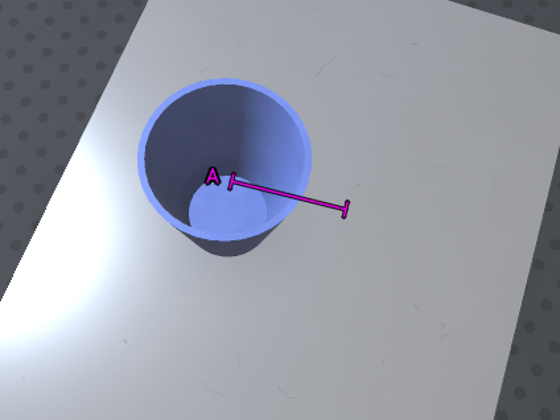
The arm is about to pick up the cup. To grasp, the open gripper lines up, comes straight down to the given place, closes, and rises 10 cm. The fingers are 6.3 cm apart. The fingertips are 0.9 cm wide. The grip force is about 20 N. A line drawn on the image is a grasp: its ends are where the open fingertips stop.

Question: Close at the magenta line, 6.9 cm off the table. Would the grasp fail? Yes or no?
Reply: No
